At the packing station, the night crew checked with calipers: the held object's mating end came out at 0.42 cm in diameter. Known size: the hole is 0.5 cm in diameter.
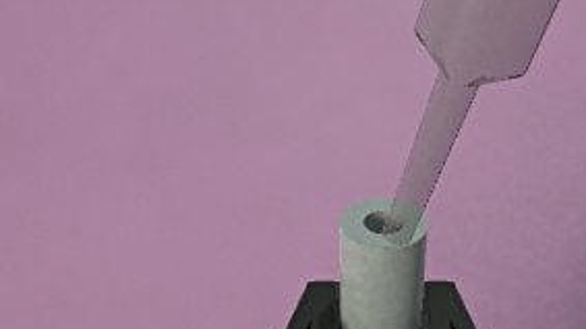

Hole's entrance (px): (383, 222)
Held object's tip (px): (396, 236)
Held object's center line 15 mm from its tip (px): (441, 122)
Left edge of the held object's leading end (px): (382, 232)
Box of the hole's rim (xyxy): [363, 210, 404, 234]
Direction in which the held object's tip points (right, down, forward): [-0.29, 0.69, 0.66]
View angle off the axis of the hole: 55°
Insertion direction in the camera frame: [-0.02, 0.75, 0.67]
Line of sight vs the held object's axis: 55°
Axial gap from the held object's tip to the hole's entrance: 2.3 mm
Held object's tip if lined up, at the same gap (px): (384, 206)
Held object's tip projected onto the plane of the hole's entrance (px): (395, 252)
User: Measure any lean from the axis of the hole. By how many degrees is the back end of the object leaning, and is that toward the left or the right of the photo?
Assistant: 16°, toward the right.
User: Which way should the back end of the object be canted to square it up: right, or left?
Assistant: It should be canted left.
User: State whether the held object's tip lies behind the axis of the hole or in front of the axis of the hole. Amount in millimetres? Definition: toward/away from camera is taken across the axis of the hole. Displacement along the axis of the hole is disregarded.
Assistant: 5.9 mm in front
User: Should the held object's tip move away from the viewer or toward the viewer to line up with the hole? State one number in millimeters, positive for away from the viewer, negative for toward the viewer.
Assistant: +5.9
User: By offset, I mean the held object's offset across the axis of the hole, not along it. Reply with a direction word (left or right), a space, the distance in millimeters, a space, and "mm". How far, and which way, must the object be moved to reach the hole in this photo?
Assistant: left 1.5 mm
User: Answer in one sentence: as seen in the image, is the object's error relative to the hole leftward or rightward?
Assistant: Its error is rightward.
